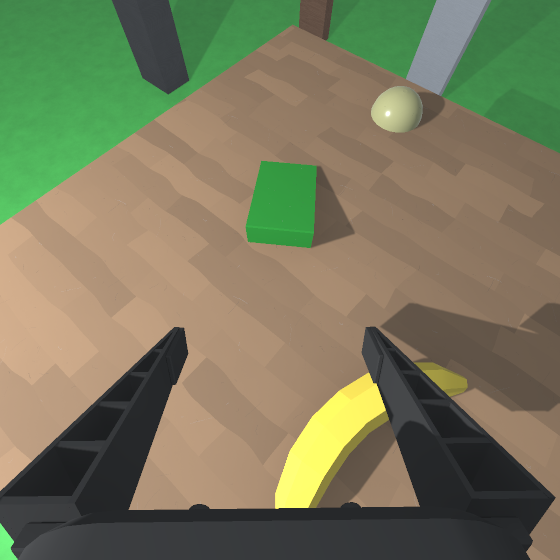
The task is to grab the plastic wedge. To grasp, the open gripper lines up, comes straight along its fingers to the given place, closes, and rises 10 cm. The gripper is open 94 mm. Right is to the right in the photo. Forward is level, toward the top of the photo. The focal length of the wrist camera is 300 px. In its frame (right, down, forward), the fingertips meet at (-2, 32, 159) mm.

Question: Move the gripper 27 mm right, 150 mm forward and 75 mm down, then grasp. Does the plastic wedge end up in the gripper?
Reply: No

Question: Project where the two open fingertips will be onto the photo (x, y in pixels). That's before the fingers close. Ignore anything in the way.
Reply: (255, 202) and (352, 202)
